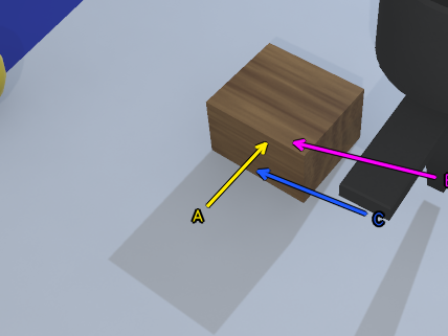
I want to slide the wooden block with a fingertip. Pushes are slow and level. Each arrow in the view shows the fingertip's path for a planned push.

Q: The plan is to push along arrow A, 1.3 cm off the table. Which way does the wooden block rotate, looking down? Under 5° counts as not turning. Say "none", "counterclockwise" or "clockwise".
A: none
